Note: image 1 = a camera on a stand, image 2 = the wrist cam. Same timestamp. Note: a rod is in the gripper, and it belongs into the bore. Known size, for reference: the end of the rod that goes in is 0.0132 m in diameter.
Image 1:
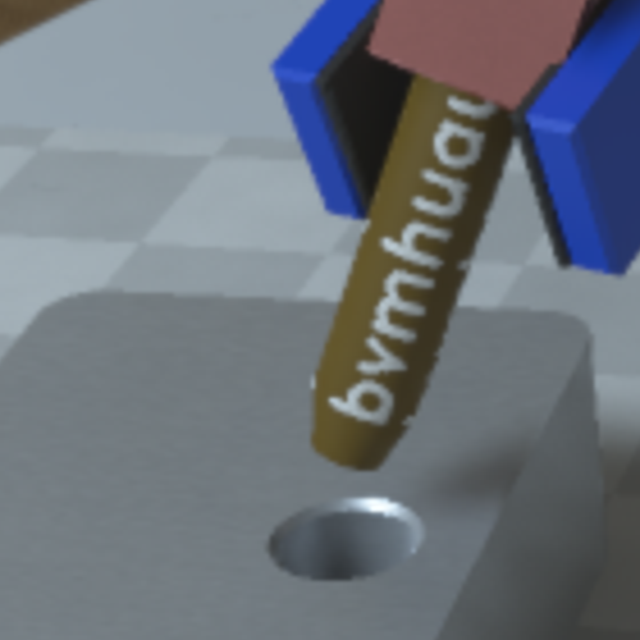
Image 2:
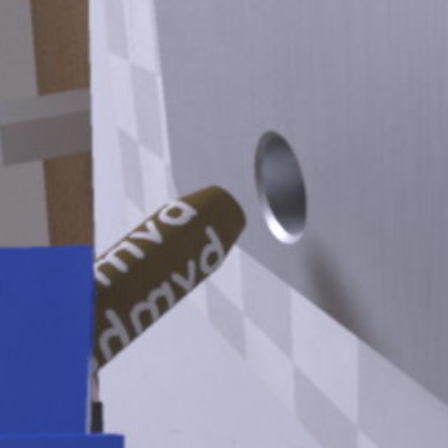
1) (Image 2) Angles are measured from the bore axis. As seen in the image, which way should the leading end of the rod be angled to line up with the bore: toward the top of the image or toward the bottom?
bottom

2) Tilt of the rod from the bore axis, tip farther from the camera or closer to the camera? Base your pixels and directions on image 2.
Farther

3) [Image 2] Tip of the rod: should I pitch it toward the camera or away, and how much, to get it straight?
Toward, 7.6°
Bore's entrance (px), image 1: [345, 538]
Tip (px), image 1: [346, 454]
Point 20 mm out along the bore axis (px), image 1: [325, 394]
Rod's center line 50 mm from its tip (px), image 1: [480, 62]
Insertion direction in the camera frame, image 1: [0.10, 0.79, 0.60]
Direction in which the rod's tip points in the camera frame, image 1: [-0.32, 0.83, 0.45]
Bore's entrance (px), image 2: [278, 187]
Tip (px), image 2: [226, 207]
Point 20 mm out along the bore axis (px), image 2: [167, 211]
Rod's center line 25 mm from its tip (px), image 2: [111, 302]
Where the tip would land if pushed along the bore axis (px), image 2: [285, 194]
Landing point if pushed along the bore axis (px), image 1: [356, 529]
